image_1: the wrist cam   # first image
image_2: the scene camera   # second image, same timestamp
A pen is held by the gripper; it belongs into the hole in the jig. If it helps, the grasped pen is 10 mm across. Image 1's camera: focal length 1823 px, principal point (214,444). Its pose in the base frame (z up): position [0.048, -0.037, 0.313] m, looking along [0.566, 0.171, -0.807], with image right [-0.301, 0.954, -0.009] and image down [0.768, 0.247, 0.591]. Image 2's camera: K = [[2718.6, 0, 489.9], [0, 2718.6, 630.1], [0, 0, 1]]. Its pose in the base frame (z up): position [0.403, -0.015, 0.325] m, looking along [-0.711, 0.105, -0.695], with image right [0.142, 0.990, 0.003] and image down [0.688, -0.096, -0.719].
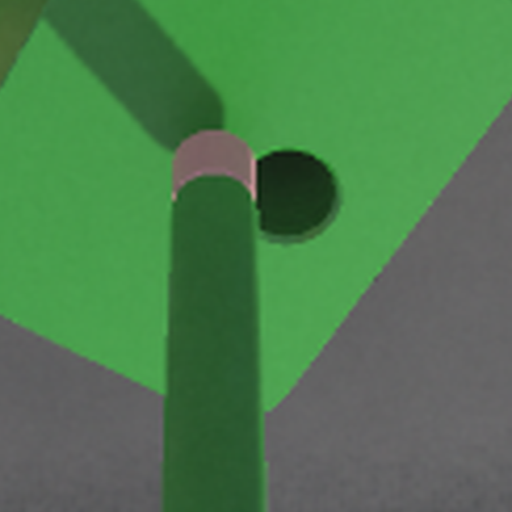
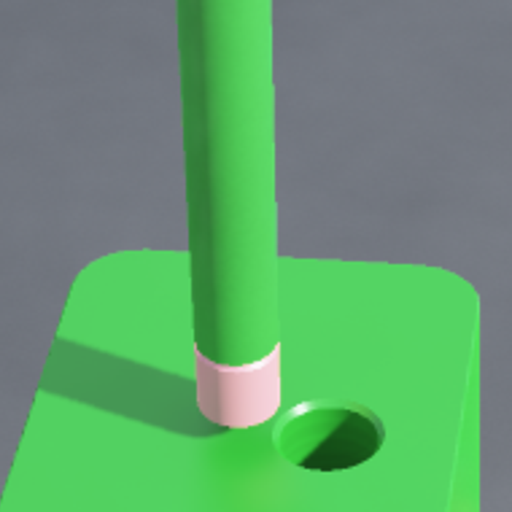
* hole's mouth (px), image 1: (286,196)
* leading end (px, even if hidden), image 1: (214,162)
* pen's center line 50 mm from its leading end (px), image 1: (214,426)
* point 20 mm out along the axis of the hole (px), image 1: (291,280)
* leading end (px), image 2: (238,405)
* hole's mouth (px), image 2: (328,434)
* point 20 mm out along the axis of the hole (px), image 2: (322,301)
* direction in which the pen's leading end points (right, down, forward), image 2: [-0.04, 0.68, 0.73]
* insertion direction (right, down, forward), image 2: [0.00, 0.72, 0.70]
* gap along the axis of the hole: 3.1 mm
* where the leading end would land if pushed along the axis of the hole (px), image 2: (240,424)
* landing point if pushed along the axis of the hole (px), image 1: (214,150)
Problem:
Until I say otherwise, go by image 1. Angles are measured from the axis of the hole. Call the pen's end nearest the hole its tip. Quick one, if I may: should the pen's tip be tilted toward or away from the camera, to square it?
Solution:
Away
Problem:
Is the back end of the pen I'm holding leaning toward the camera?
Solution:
No.
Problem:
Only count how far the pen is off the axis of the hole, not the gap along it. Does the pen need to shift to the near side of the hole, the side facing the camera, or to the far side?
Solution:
far
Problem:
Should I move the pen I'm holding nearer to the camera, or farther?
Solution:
I should move it farther.
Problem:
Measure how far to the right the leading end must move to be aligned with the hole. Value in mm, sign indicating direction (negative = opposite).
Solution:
+8.8
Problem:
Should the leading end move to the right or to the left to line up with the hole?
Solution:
right
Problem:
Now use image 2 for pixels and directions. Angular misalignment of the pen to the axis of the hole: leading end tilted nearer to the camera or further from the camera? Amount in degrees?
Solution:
further, 3 degrees
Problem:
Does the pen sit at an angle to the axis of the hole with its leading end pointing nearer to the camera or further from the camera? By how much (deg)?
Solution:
further, 3 degrees
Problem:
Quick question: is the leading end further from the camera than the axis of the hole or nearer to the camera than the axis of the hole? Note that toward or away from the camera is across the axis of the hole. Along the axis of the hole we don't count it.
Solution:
further
